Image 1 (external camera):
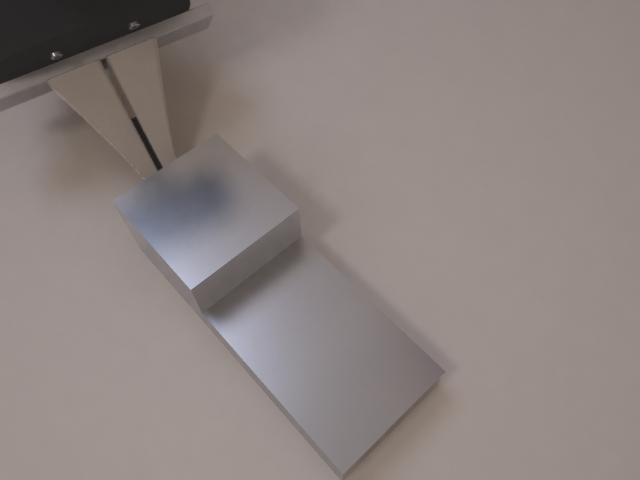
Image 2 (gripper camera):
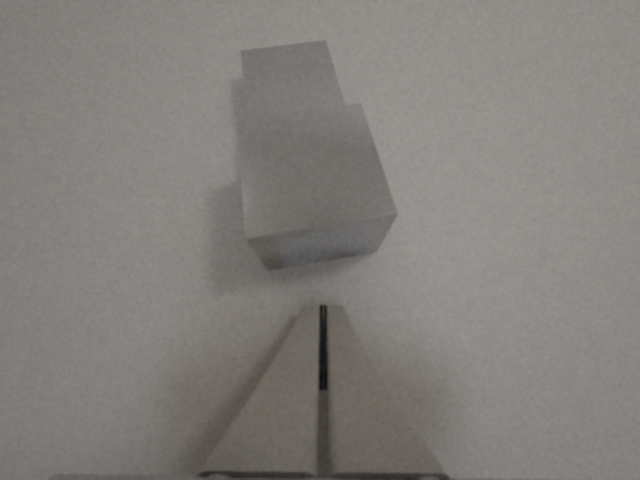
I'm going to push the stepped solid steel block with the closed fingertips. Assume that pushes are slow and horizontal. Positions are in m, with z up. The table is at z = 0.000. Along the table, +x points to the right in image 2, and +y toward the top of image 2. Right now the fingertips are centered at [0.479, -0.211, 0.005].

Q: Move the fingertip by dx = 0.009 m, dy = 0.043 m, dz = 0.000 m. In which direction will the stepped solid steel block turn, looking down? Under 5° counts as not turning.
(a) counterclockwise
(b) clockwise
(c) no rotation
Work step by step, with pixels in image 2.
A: The push goes from [323, 314] to [342, 219].
In image 2, it goes mostly up.
The center of mass is at [303, 150]. Projected to the push's height, it's at [304, 163].
The push's line passes right of the center of mass.
Pushing up, right of the center of mass, turns it counterclockwise.
Answer: a
